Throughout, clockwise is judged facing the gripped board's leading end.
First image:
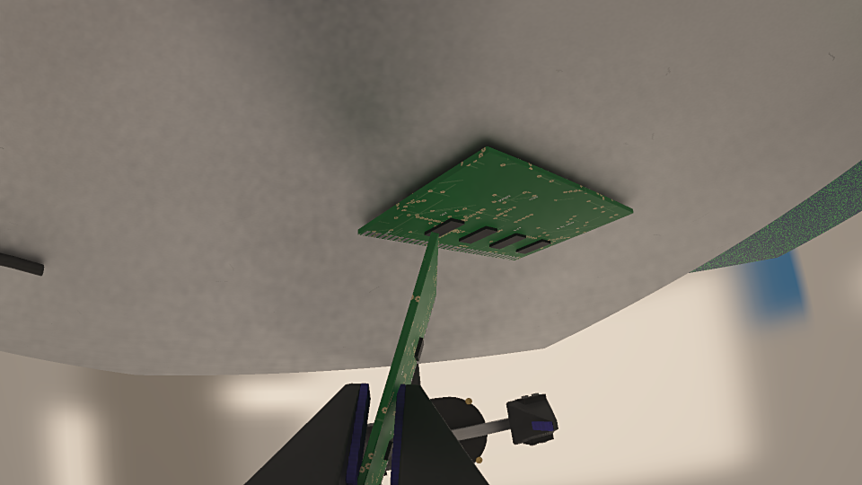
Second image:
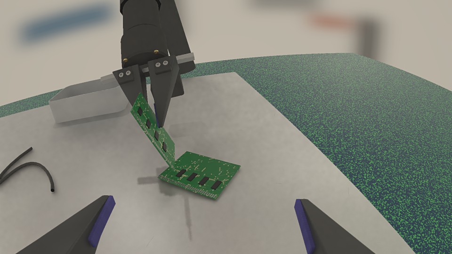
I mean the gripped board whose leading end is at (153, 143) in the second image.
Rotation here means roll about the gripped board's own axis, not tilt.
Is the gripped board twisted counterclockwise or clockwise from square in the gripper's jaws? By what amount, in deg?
counterclockwise, 16 deg
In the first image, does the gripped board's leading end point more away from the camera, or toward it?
away
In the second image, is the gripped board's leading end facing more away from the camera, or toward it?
toward
